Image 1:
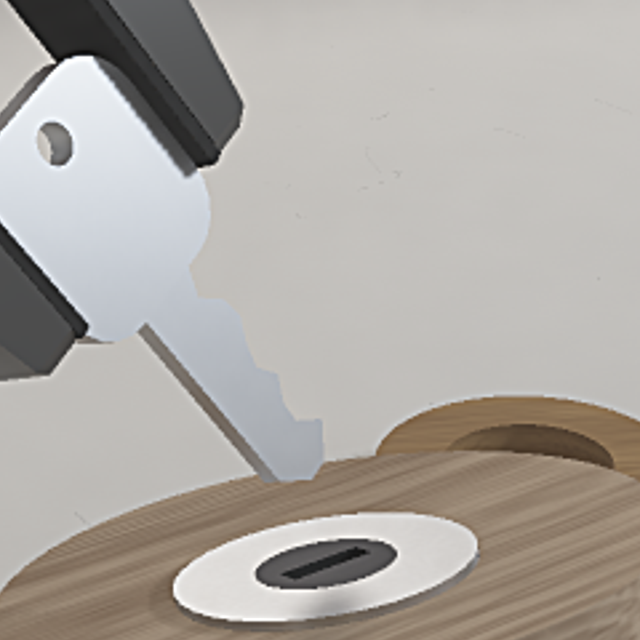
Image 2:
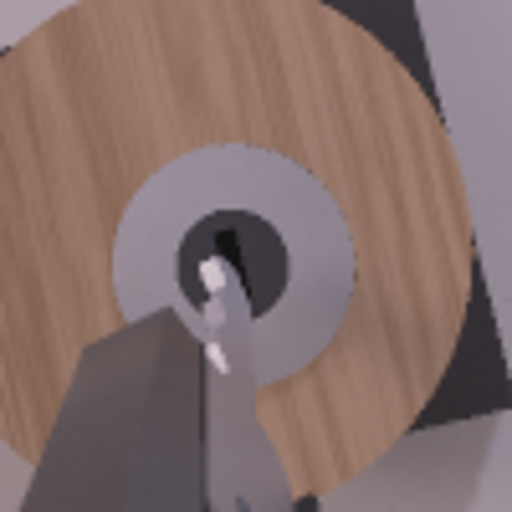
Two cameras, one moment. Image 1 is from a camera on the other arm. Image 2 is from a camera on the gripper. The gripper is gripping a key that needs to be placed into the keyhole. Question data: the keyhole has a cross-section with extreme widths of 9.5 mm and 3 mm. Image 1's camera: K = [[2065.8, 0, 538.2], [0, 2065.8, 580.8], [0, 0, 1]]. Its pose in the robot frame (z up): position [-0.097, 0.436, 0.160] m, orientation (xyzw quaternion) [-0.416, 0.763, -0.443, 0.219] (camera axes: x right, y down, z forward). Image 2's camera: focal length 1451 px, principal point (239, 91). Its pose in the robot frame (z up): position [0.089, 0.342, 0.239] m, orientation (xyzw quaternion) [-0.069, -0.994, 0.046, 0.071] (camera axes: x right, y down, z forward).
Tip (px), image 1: (310, 470)
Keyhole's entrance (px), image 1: (325, 563)
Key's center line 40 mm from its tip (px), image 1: (60, 166)
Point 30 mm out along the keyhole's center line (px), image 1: (279, 276)
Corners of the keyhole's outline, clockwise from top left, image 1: (279, 574), (355, 547), (371, 552), (295, 580)
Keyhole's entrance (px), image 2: (232, 266)
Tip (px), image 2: (224, 272)
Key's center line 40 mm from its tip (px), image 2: (230, 504)
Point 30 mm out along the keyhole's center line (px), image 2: (204, 286)
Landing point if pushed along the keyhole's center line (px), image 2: (232, 266)
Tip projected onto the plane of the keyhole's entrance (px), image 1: (325, 563)
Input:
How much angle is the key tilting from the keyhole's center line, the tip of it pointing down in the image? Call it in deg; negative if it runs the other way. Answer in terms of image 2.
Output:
-30
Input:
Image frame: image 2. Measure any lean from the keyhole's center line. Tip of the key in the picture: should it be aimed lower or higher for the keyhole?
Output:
lower
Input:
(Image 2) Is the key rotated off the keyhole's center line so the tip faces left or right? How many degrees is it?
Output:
Left, 6°
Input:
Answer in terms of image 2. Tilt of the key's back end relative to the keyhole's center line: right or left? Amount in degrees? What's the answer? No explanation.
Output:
Right, 6°
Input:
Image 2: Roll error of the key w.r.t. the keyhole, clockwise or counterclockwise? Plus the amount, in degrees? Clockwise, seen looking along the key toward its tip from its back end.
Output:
Counterclockwise, 15°
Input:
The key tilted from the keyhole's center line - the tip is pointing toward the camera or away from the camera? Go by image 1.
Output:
Away
